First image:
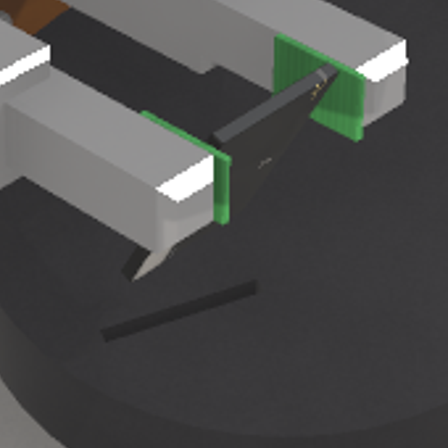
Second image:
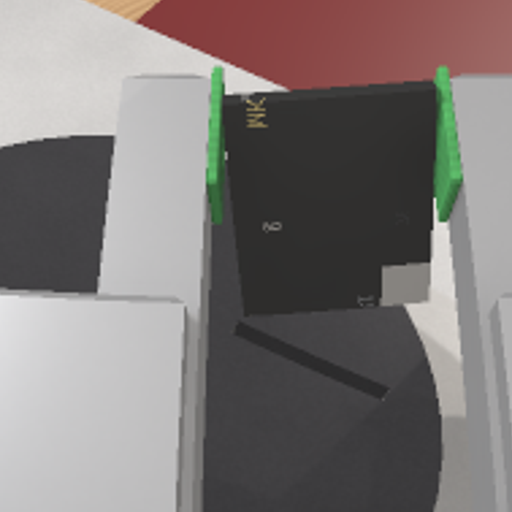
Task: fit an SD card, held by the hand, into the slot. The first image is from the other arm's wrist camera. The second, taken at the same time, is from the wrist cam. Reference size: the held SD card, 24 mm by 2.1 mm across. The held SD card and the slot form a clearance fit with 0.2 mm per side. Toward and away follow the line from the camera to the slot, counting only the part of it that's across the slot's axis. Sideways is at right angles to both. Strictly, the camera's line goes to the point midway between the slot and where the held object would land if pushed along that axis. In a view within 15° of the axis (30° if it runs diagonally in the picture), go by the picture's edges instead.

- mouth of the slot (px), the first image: (182, 310)
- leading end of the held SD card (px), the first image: (183, 240)
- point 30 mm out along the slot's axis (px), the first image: (183, 173)
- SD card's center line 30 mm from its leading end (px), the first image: (271, 111)
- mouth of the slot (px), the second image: (310, 361)
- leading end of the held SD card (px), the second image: (336, 305)
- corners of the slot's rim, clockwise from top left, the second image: (237, 320), (389, 387), (384, 401), (230, 332)
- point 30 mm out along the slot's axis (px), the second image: (362, 247)
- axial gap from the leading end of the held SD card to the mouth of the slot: 16.1 mm
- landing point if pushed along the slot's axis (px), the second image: (310, 360)
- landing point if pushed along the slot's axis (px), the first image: (182, 311)
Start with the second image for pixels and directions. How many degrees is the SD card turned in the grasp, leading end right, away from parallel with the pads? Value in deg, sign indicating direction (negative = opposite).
4
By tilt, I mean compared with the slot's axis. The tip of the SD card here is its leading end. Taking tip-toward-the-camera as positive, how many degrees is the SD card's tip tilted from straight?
11 degrees
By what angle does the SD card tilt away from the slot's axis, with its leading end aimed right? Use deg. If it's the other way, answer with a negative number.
19
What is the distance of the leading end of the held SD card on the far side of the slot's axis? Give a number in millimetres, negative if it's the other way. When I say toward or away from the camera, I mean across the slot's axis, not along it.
0.1
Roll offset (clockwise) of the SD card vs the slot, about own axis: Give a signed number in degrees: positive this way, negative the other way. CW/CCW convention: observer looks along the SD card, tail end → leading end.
-24
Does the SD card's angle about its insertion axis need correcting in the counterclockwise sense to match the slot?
No.
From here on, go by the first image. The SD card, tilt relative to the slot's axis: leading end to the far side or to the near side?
far side
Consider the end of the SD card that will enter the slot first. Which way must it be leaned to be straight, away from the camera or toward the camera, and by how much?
Toward the camera, 2°
